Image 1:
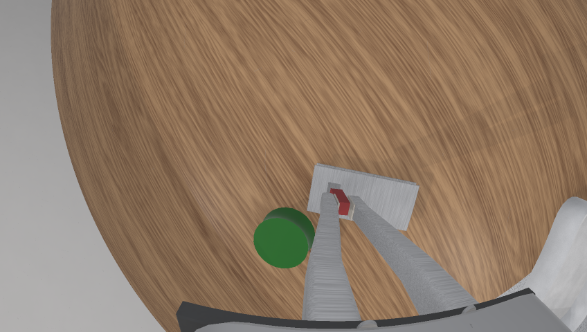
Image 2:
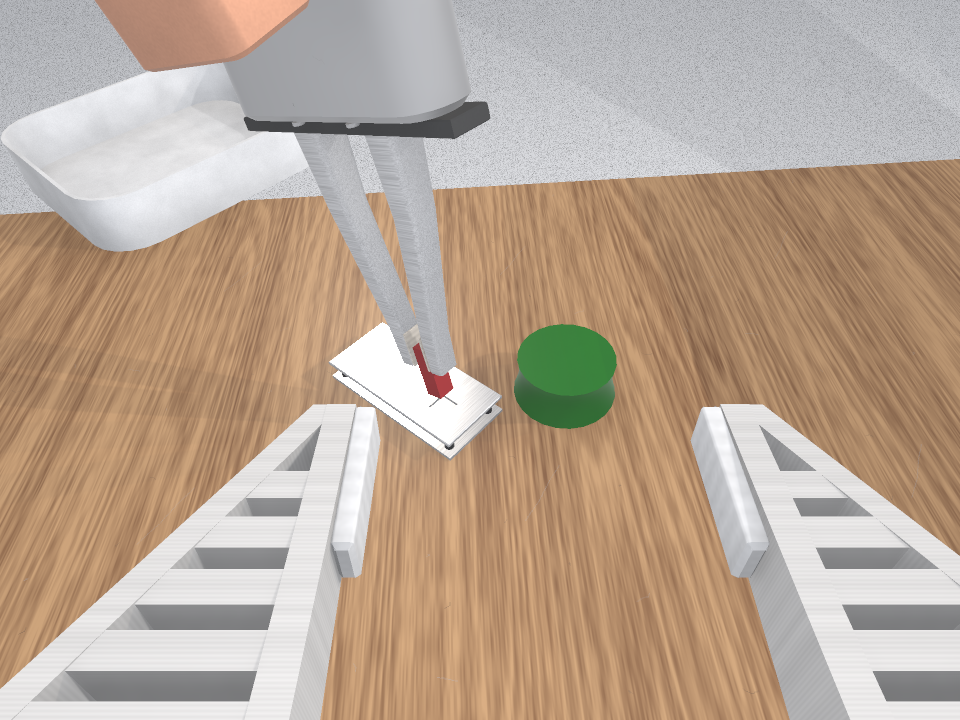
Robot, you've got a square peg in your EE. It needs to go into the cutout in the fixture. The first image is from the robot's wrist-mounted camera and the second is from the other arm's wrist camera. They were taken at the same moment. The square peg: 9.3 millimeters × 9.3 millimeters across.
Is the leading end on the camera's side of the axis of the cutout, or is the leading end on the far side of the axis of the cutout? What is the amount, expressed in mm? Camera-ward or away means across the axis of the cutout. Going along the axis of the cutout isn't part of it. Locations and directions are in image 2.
3 mm to the far side
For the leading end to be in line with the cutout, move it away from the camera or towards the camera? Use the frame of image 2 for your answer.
Towards
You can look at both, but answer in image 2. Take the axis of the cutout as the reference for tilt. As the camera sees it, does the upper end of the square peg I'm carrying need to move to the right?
Yes
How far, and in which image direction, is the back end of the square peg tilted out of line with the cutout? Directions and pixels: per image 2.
8.7° to the left
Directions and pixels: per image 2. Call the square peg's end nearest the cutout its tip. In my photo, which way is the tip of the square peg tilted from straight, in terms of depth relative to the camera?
Toward the camera
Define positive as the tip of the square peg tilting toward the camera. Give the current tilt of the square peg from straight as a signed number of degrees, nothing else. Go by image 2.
12.7
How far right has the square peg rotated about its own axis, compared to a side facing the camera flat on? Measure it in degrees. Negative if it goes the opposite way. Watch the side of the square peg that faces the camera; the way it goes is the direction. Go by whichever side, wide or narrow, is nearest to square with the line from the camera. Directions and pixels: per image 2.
+35.7
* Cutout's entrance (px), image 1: (333, 189)
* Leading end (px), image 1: (335, 194)
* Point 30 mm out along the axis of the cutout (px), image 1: (329, 199)
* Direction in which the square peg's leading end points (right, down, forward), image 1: [0.00, -0.23, 0.97]
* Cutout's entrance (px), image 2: (443, 405)
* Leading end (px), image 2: (440, 391)
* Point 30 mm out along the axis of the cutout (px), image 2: (438, 364)
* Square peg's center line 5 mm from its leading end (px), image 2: (438, 383)
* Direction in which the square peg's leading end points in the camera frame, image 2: [0.22, 0.80, 0.56]
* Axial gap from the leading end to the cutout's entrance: 7 mm
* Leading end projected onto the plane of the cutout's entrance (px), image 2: (441, 400)
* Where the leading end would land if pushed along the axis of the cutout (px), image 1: (336, 192)
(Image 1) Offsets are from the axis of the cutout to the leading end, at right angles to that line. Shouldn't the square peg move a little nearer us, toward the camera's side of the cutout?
Yes
